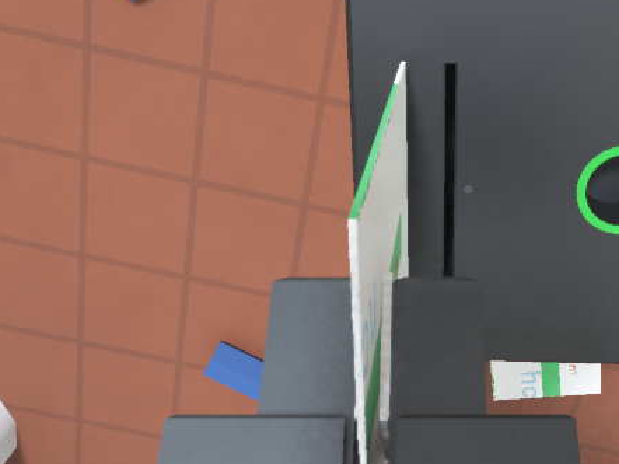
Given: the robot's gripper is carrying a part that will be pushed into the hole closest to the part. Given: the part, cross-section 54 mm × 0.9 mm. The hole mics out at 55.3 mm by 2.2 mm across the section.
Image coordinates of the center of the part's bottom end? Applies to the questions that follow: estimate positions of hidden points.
(405, 185)

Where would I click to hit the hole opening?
(449, 188)

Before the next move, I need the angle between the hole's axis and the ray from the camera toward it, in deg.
21

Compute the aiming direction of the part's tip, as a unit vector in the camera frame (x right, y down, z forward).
[0.04, -0.42, 0.91]

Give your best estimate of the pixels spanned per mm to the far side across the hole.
4.1

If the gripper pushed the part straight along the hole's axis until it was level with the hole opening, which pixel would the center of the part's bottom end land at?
(406, 178)

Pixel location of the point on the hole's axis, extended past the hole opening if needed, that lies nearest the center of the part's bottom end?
(448, 194)

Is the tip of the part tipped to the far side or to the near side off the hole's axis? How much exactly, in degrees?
1 degree to the far side

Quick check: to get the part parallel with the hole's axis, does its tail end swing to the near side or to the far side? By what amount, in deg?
1 degree to the far side

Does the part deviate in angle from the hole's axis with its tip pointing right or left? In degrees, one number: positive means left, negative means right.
0

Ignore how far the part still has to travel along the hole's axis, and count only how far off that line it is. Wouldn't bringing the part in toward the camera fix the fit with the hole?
No

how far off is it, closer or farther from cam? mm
closer, 0.9 mm

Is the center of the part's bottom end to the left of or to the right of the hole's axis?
left

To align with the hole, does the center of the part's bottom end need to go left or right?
right
